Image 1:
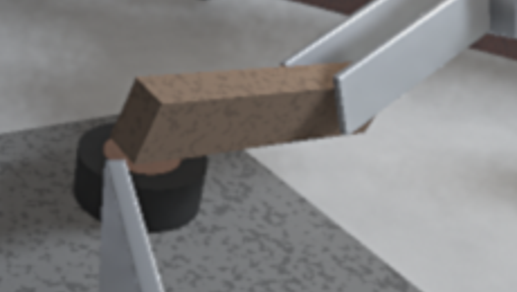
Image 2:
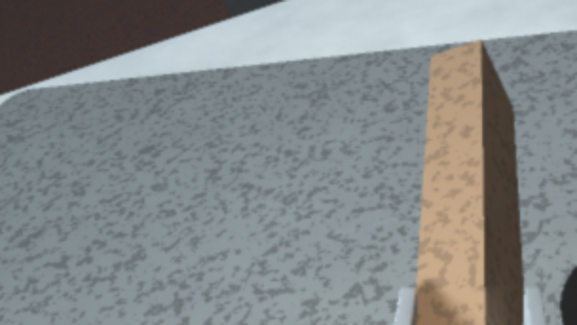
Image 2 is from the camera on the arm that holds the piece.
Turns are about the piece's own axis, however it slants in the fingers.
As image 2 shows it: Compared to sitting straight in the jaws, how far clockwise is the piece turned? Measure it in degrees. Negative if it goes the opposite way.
-22.5

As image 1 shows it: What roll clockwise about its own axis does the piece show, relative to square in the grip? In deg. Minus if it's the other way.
22.5

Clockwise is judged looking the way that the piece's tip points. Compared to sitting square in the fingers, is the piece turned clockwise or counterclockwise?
Counterclockwise

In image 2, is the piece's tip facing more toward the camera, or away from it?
Away

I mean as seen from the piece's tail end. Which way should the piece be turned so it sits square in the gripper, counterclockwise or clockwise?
Clockwise
